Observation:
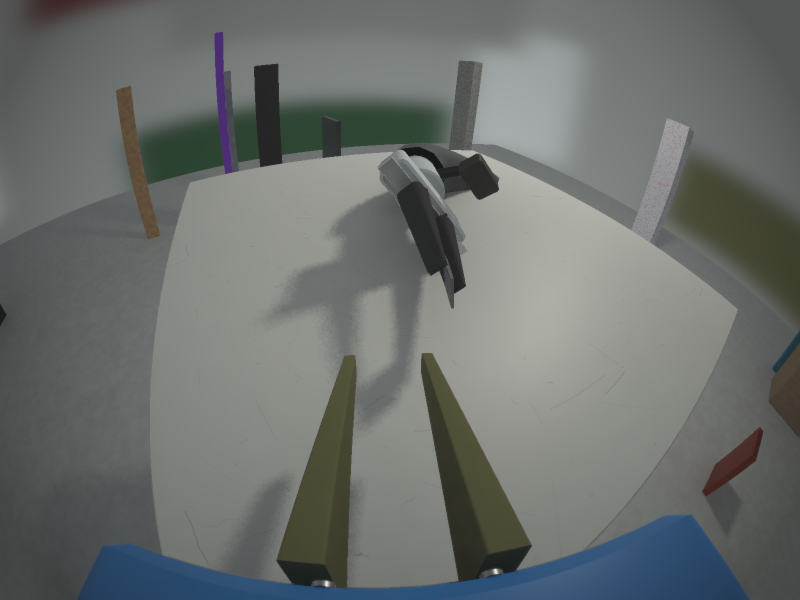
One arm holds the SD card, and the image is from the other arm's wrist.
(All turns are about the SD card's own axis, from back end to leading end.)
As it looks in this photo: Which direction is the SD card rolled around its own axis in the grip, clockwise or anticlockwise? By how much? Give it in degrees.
clockwise, 32°
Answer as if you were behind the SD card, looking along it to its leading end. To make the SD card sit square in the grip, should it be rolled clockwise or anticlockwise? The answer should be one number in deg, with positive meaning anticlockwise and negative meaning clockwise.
-32
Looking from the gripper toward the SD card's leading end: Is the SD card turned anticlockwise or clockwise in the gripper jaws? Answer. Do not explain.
anticlockwise
